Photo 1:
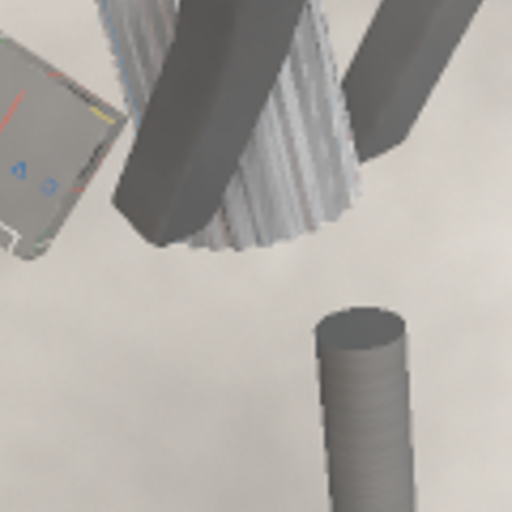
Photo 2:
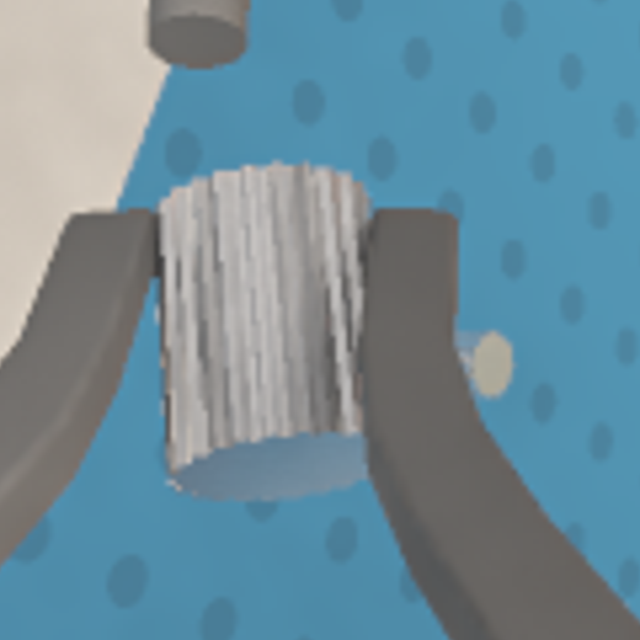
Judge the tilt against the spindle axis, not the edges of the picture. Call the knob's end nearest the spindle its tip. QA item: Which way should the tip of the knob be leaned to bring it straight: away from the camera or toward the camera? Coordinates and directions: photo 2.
The tip should be leaned 4° away from the camera.
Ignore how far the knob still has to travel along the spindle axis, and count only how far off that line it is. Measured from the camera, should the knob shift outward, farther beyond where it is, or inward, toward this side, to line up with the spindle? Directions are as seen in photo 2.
Inward
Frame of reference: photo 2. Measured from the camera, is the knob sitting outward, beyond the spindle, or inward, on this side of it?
Outward
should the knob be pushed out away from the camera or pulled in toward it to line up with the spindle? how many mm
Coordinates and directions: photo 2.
pulled in toward the camera, 4.5 mm
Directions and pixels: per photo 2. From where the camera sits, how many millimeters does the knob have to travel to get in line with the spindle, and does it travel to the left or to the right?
5.6 mm, to the left
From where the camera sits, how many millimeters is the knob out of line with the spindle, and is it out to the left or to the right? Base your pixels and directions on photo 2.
5.6 mm, to the right
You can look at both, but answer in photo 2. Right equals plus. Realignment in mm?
-5.6 mm
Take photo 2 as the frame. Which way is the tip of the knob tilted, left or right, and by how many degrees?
Left, 6 degrees
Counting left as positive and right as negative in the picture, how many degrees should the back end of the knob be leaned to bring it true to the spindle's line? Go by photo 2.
6°
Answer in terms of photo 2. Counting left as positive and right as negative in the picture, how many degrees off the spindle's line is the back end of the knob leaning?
-6°
